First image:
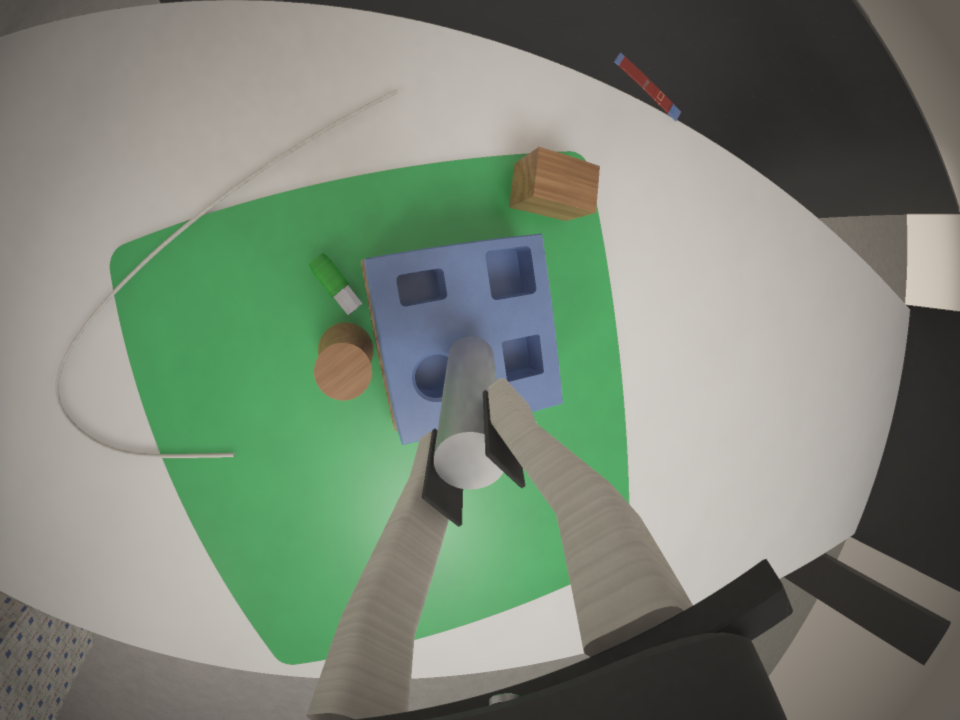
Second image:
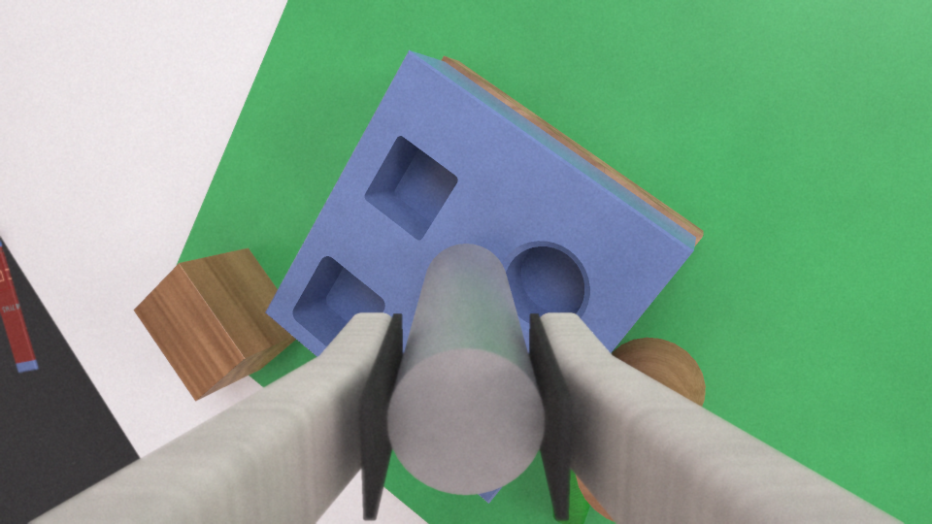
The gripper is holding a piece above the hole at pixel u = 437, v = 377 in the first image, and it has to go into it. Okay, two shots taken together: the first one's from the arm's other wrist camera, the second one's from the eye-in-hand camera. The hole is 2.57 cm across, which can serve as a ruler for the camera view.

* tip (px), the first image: (471, 357)
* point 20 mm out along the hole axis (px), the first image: (445, 385)
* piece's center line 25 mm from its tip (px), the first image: (470, 377)
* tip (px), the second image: (465, 284)
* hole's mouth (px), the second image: (541, 288)
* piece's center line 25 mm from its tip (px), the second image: (465, 306)
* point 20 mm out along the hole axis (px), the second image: (524, 302)
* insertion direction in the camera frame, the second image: [0.35, -0.16, 0.92]
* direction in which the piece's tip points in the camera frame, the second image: [0.00, -0.20, 0.98]
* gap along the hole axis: 1.17 cm
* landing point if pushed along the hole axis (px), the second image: (478, 277)
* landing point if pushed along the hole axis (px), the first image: (465, 354)

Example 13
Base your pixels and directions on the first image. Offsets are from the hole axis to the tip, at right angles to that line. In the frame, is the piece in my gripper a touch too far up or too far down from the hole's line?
up

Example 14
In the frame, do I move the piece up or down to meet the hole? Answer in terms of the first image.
down

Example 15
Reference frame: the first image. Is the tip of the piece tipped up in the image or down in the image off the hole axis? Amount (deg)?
13 degrees up

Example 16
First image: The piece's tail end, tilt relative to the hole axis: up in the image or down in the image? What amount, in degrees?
13 degrees down

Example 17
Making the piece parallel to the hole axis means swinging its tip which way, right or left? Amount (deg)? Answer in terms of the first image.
16 degrees left

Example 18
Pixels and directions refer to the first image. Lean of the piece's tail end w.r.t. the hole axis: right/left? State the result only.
left

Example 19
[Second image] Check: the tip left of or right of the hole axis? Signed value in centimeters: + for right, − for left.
-2.06

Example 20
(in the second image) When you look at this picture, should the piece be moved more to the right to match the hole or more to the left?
right
